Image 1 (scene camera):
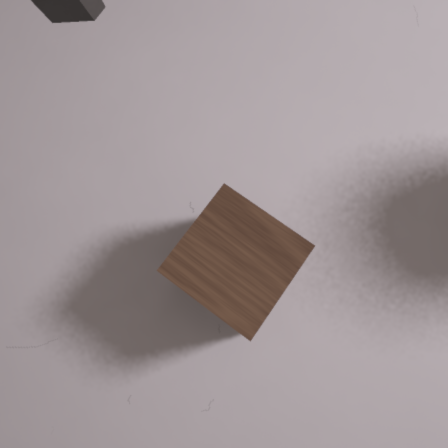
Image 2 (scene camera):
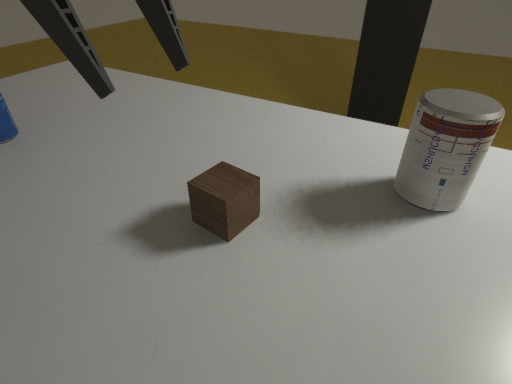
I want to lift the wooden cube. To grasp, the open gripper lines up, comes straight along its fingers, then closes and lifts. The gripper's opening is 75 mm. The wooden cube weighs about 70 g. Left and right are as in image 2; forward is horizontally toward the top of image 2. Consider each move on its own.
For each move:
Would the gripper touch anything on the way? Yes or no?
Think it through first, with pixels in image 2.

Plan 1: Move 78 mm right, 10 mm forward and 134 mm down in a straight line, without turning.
Path of the gripper's tip: (149, 79) to (249, 205)
Height above the table: 142 mm to 8 mm
After 122 mm, a finger hits the wooden cube at (214, 203).
Answer: Yes

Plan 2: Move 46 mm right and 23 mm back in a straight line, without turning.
Path of the gripper's tip: (149, 79) to (203, 90)
Height above the table: 142 mm to 142 mm
Nothing is in the way.
Answer: No

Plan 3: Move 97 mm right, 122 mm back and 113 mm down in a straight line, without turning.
Path of the gripper's tip: (149, 79) to (274, 299)
Height above the table: 142 mm to 29 mm
Nothing is in the way.
Answer: No
